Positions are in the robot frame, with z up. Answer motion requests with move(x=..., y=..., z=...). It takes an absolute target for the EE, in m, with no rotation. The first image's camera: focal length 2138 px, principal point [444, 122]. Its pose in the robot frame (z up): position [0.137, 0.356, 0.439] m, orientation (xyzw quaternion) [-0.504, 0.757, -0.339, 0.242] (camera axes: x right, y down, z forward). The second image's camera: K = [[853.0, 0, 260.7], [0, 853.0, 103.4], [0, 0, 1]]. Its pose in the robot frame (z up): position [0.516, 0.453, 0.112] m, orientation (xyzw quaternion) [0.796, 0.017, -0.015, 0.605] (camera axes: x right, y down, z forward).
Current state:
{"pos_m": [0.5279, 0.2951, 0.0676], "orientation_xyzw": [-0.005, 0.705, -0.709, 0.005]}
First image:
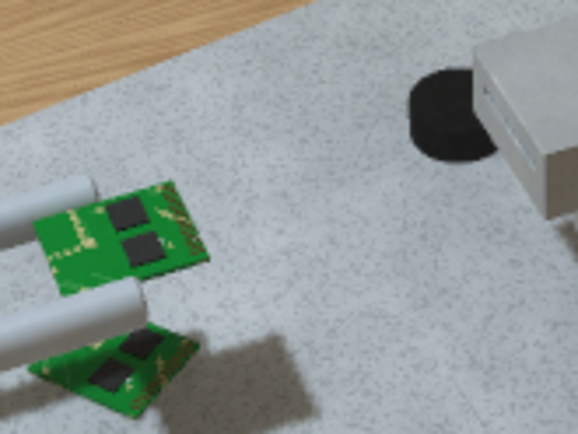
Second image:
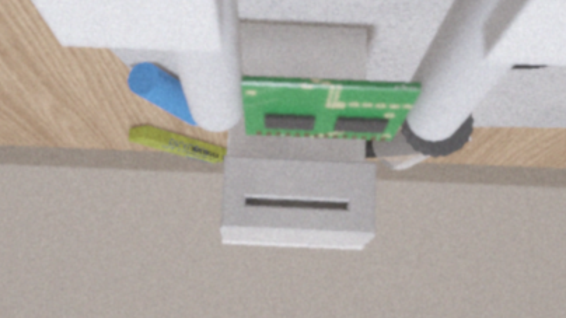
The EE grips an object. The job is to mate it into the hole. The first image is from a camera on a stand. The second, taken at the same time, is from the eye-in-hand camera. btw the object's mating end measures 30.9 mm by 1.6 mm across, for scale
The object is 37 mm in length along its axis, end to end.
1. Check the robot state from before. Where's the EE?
[0.5279, 0.2951, 0.0676]
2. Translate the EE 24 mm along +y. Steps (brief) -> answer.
Now at [0.5279, 0.2951, 0.0676]
Move by [0.0000, 0.0240, 0.0000]
x: 0.5279 + 0.0000 = 0.5279
y: 0.2951 + 0.0240 = 0.3191
z: 0.0676 + 0.0000 = 0.0676
Answer: move(x=0.5279, y=0.3191, z=0.0676)
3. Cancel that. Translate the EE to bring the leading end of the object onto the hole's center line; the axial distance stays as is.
move(x=0.5276, y=0.2951, z=0.0688)
